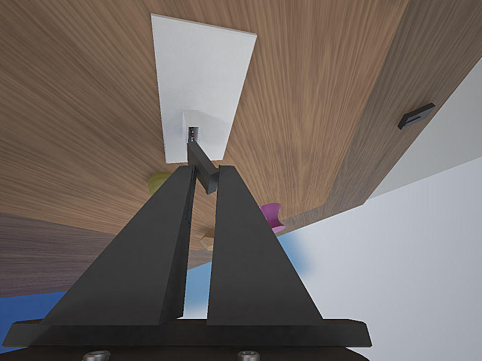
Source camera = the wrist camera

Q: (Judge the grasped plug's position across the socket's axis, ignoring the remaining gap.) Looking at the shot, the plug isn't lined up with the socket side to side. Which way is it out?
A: Left
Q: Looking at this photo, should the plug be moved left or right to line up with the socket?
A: It should be moved right.
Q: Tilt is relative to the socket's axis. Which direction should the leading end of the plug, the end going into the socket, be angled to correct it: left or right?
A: right
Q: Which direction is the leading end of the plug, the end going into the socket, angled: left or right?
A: left
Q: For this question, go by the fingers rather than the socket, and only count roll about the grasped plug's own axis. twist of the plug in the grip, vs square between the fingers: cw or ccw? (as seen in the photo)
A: cw
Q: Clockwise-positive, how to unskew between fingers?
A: -14°
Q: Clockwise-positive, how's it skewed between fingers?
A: +14°
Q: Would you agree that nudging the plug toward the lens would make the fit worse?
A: No
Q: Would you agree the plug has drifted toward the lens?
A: No
